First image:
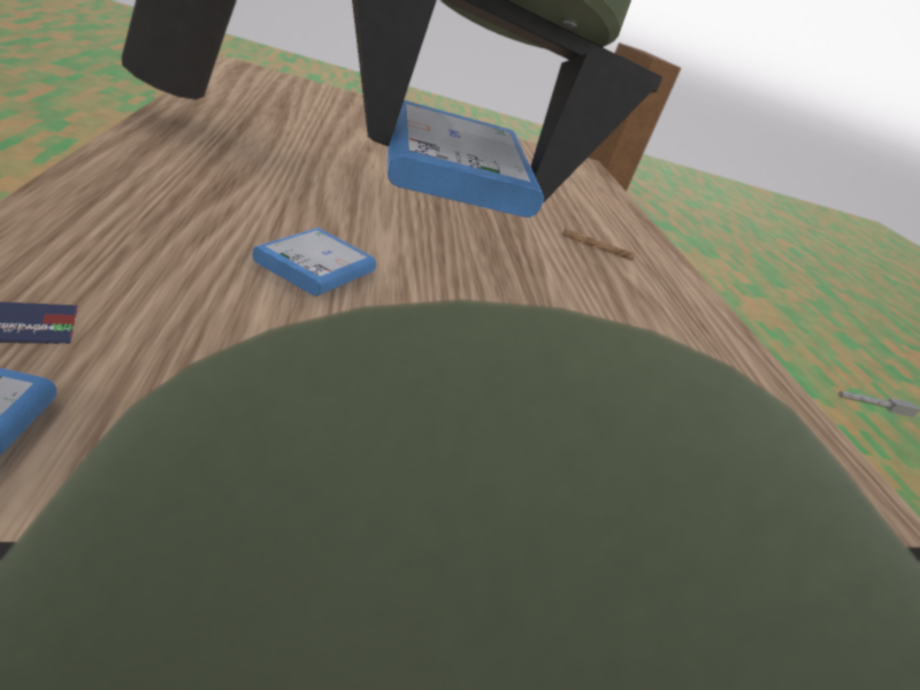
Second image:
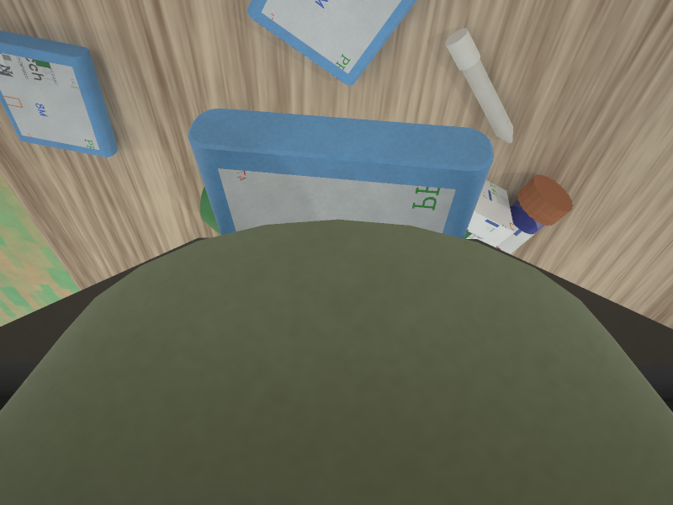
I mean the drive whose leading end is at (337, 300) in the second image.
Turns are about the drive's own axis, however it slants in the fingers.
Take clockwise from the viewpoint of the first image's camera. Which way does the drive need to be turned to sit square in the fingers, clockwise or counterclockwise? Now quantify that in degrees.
clockwise, 7 degrees
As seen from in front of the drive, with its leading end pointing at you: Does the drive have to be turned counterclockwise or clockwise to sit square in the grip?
clockwise
